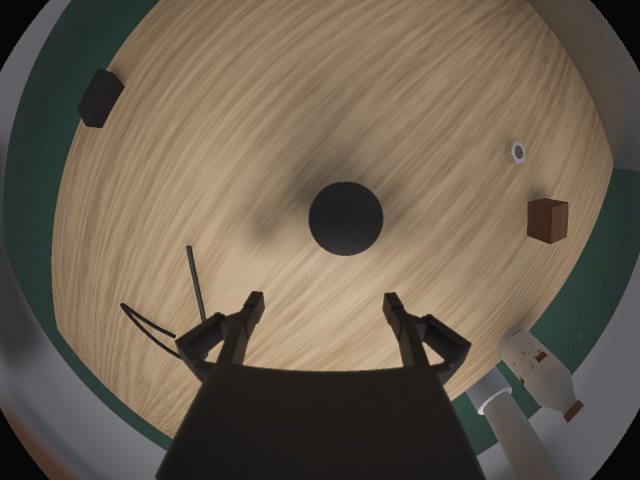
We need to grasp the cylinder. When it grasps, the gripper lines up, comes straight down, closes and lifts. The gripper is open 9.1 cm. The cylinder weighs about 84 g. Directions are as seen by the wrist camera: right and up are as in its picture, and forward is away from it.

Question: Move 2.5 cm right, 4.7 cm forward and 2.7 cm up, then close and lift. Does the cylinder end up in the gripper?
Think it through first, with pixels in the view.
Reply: Open fingertips: (300, 260) and (394, 260)
Their height above the table: 1.1 cm
Way in: clear.
Between the pads: nothing. They close 0.5 cm to the side of it.
Answer: No.

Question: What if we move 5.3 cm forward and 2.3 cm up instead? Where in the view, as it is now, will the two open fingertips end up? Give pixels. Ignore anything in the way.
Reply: (276, 263) and (369, 264)

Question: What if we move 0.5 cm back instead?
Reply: (262, 302) and (384, 303)

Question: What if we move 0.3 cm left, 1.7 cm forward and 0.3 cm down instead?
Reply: (266, 298) and (374, 300)

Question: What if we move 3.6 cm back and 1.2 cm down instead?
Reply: (252, 333) and (396, 334)
